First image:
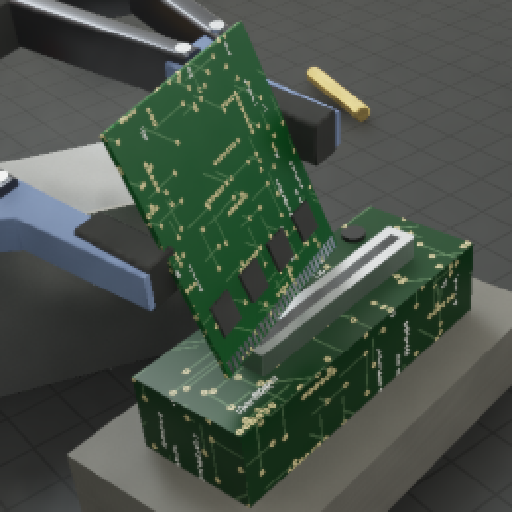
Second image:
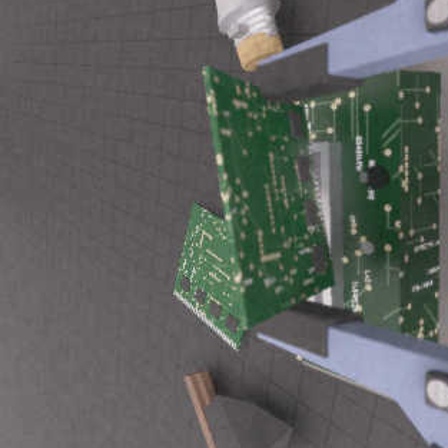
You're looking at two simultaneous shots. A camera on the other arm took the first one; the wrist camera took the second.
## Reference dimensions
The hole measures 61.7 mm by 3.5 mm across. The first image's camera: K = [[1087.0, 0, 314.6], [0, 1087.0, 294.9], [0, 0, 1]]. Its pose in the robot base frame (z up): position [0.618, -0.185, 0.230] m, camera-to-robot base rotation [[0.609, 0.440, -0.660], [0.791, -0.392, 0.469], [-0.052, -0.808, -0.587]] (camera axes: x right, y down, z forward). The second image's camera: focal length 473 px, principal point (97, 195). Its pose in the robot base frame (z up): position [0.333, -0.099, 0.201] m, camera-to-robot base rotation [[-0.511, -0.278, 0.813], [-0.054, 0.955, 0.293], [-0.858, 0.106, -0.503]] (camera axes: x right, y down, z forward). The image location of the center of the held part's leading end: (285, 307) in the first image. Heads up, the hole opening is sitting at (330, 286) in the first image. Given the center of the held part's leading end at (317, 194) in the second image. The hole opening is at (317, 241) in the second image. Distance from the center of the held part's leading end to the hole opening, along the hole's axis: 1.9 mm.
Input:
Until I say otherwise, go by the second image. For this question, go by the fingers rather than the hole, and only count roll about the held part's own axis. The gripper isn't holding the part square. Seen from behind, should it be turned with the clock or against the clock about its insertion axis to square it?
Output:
It should be turned with the clock.
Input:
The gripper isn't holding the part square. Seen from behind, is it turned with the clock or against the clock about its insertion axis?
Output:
It's turned against the clock.
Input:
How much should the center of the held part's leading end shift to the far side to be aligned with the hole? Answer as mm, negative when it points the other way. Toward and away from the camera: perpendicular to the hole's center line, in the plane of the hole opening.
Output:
6
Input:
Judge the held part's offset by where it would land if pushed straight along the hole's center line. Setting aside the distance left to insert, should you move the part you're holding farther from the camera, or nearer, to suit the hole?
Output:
Farther
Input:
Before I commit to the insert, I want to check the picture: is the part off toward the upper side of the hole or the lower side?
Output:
It's off toward the upper side in the picture.
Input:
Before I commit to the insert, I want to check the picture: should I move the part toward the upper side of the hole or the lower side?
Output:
Move it toward the lower side in the picture.
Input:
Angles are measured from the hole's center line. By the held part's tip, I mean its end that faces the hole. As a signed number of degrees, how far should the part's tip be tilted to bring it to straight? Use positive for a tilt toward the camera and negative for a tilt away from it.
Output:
+19.4°
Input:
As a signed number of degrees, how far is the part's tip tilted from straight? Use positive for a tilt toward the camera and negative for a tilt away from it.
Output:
-19.4°
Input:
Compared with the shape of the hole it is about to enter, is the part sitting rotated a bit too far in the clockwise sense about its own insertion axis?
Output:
No
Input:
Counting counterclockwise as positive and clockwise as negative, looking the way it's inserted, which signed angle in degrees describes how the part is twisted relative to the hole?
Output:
11.3°
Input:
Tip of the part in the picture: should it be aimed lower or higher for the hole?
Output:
higher
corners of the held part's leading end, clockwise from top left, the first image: (331, 247), (336, 247), (232, 377), (227, 377)
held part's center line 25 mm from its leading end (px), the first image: (248, 229)
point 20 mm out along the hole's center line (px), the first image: (326, 224)
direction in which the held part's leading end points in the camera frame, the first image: [0.36, 0.81, 0.46]
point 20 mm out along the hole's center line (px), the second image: (278, 251)
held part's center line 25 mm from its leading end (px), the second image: (291, 194)
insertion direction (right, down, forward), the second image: [0.86, -0.11, 0.50]
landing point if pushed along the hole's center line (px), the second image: (321, 194)
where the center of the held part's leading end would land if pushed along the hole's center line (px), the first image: (286, 313)
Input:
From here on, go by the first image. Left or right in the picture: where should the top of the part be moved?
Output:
Right
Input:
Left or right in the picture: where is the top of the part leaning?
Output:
Left
